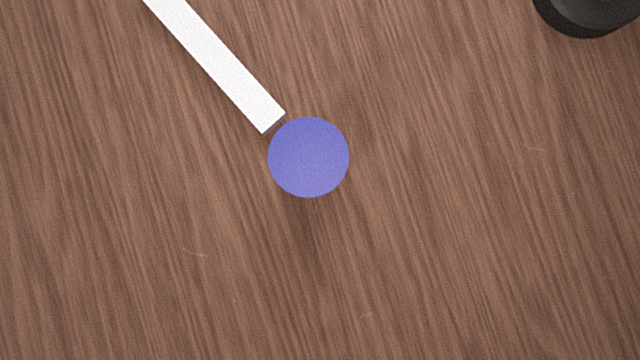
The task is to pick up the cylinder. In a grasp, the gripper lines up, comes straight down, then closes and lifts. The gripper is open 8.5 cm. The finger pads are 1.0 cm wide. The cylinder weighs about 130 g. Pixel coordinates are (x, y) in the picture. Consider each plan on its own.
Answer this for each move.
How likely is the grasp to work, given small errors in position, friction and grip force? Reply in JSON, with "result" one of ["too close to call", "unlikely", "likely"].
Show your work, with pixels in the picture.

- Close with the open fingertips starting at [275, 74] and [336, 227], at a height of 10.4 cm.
Way in: clear.
Between the pads: nothing. They close 0.8 cm short of it.
Answer: {"result": "unlikely"}

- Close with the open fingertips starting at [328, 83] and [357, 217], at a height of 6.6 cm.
Way in: clear.
The fingers overlap it by 3.0 cm from their tips.
They meet a corner or a slope.
That's too steep for friction to hold.
Answer: {"result": "unlikely"}

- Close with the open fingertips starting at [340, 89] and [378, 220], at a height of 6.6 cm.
Way in: clear.
Between the pads: nothing. They close 0.4 cm to the side of it.
Answer: {"result": "unlikely"}

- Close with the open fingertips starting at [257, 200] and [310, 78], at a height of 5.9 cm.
Way in: clear.
The fingers overlap it by 3.7 cm from their tips.
They meet a corner or a slope.
That's too steep for friction to hold.
Answer: {"result": "unlikely"}

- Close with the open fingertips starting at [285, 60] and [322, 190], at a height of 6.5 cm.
Way in: a finger hits the cylinder at [320, 195].
Answer: {"result": "unlikely"}

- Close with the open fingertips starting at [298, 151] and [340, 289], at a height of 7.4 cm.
Way in: a finger hits the cylinder at [288, 148].
Answer: {"result": "unlikely"}

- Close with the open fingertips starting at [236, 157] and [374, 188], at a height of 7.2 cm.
Way in: clear.
The fingers overlap it by 2.4 cm from their tips.
Width at the pads: 4.2 cm
Once gripped, the pads press on it about 5° from head-on.
Weight: about 130 g
Center of mass: [310, 164], 0.7 cm horizontally from the middle of where it's gripped
The pads can hold that.
Answer: {"result": "likely"}

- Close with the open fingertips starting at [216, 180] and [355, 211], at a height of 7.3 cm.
Way in: clear.
The fingers overlap it by 2.4 cm from their tips.
They meet a corner or a slope.
That's too steep for friction to hold.
Answer: {"result": "unlikely"}
